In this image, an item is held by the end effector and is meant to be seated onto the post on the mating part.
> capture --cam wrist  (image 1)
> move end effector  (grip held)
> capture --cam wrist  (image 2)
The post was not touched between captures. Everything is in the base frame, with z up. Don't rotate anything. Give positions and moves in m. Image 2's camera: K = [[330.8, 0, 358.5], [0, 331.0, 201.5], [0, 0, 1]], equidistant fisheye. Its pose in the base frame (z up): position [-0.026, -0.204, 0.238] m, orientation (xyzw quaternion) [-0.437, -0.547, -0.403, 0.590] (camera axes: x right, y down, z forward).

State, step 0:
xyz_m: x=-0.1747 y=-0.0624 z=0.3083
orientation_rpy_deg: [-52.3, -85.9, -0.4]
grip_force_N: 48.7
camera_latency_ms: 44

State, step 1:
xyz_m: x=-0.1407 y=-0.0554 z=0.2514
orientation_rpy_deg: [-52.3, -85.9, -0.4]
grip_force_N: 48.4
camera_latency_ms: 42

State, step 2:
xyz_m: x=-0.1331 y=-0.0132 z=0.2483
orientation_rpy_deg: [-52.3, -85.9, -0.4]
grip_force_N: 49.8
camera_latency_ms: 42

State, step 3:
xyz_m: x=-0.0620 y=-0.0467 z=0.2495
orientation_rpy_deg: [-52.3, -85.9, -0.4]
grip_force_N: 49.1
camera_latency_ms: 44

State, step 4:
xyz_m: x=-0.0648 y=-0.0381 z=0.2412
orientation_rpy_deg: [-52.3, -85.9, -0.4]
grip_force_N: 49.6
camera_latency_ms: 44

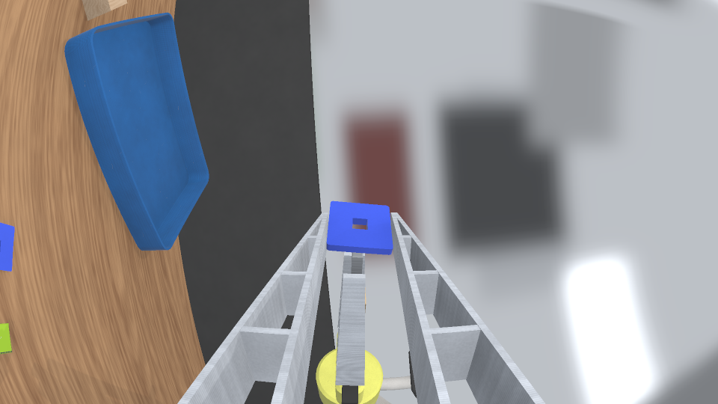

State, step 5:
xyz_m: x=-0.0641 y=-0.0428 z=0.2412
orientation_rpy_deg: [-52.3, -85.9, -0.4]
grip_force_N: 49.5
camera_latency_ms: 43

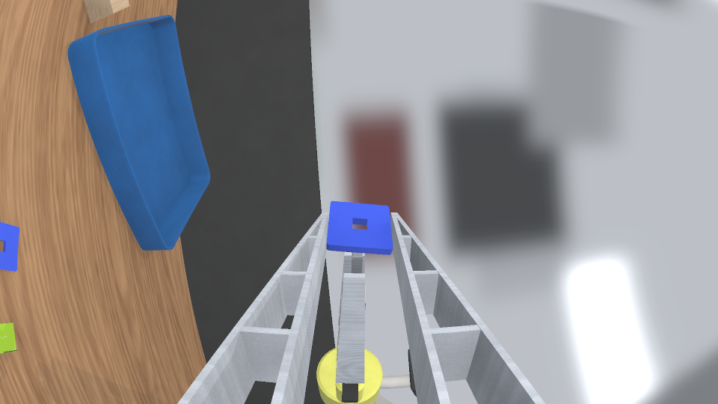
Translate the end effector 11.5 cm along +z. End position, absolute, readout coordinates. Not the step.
x=-0.0641 y=-0.0428 z=0.3562

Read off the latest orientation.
[-52.3, -85.9, -0.4]
